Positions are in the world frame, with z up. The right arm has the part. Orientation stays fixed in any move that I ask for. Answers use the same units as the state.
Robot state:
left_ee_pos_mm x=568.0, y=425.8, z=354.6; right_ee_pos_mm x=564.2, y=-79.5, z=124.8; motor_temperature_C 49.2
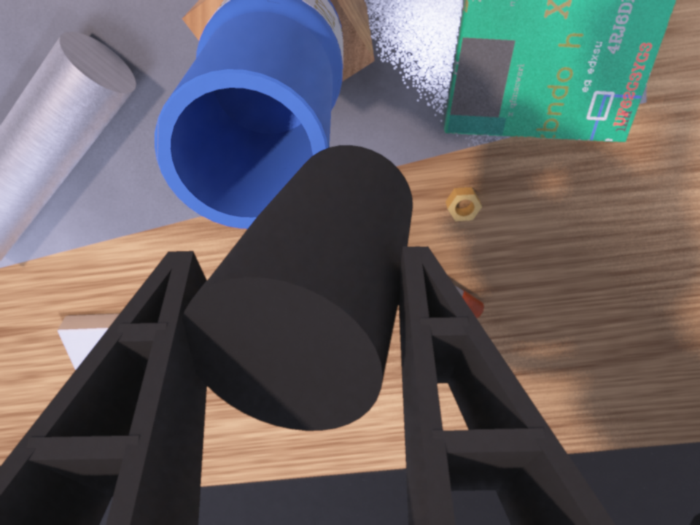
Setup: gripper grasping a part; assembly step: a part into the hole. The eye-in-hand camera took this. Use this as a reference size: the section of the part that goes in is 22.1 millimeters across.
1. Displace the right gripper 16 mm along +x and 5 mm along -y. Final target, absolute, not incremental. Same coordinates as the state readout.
x=580.2, y=-84.5, z=124.8
